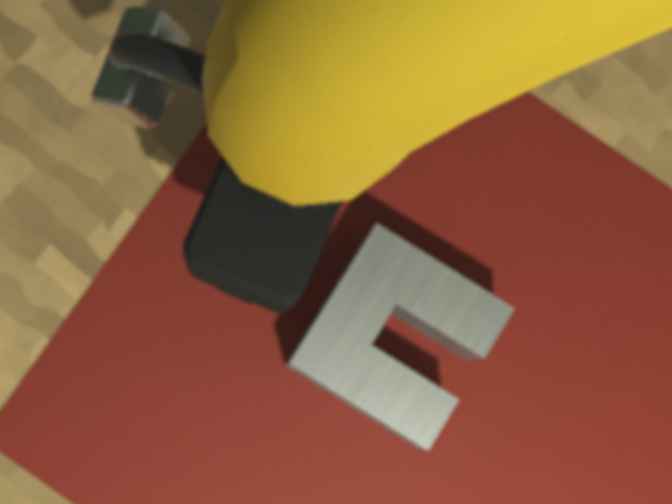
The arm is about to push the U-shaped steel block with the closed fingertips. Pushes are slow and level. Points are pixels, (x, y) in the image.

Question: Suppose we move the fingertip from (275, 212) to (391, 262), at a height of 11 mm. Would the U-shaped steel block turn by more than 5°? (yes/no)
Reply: yes
